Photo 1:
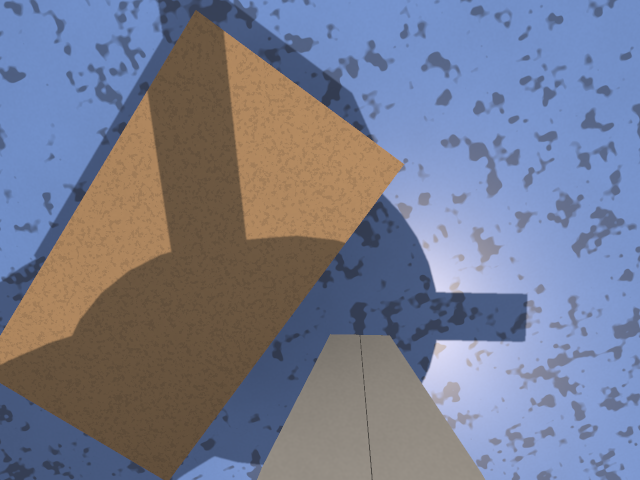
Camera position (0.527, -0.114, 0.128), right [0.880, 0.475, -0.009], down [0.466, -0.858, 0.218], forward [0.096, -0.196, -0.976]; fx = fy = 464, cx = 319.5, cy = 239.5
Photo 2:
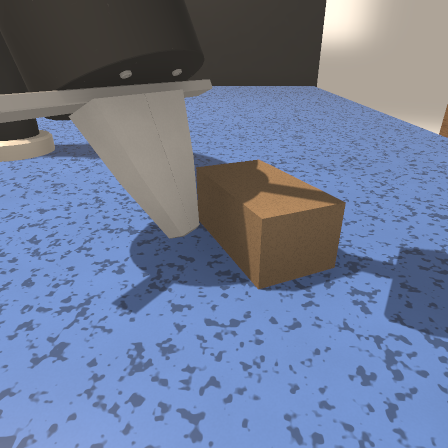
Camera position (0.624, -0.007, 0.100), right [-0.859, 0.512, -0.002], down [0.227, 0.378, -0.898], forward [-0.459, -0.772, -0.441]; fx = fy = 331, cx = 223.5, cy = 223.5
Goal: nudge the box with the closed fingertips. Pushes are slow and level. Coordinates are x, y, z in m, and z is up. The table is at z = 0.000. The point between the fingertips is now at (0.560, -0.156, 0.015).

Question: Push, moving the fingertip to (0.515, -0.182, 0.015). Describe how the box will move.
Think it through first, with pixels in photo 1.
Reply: The push goes from (358, 345) to (161, 349).
In photo 1, it goes mostly left.
The center of mass is at (204, 250). Projected to the push's height, it's at (207, 246).
The push's line passes below the center of mass.
Pushing left, below the center of mass, turns it clockwise.
Answer: It slides, and turns clockwise by about 30° (seen from above).

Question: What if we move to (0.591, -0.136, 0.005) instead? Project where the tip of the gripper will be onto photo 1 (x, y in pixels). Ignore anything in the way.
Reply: (487, 322)

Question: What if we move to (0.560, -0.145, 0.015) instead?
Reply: (378, 310)
